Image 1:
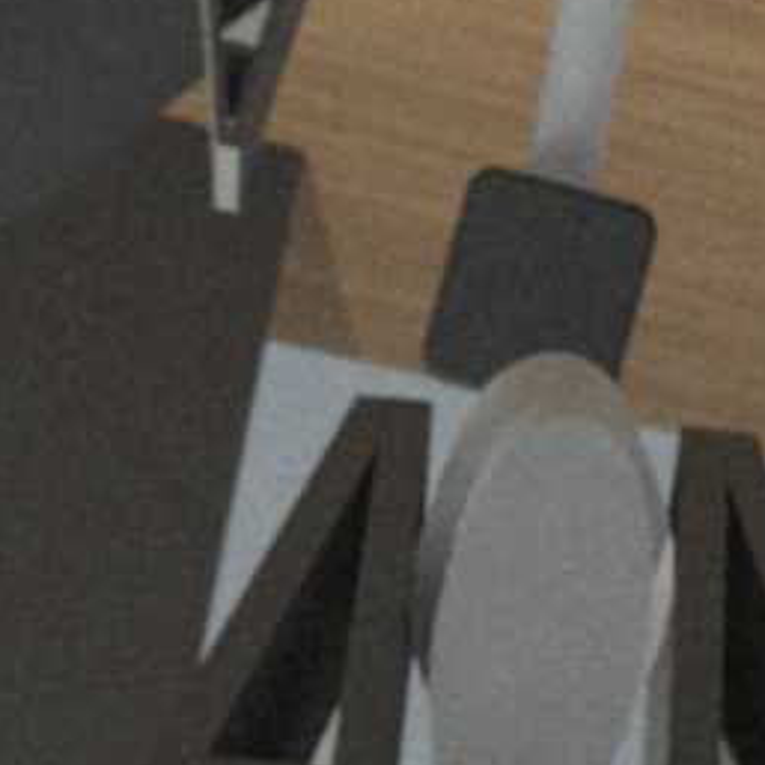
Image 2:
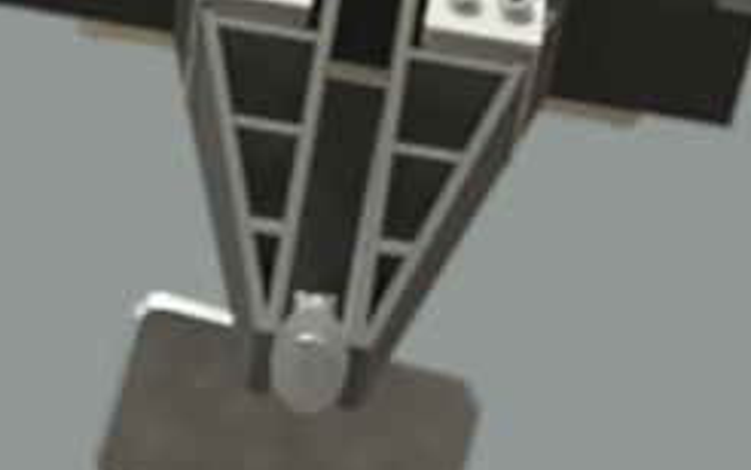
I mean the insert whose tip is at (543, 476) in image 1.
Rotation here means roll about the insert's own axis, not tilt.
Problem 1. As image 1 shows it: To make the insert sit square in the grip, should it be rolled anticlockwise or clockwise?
Anticlockwise
